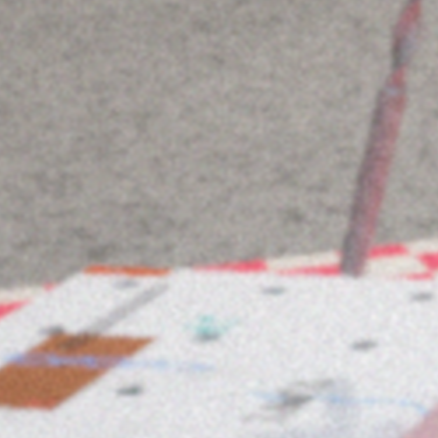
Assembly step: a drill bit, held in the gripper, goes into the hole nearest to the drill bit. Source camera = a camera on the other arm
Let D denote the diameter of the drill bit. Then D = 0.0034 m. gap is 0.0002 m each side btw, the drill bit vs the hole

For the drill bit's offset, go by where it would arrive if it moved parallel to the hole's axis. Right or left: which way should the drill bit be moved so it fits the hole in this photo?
right
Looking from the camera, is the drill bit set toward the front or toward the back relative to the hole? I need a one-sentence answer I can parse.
It is set toward the front.
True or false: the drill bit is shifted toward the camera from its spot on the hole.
True
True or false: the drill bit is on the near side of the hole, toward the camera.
True
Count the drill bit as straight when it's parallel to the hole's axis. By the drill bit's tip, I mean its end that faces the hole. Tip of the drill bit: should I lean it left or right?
Right.
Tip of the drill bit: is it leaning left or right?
Left.
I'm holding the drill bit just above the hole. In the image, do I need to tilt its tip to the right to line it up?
Yes
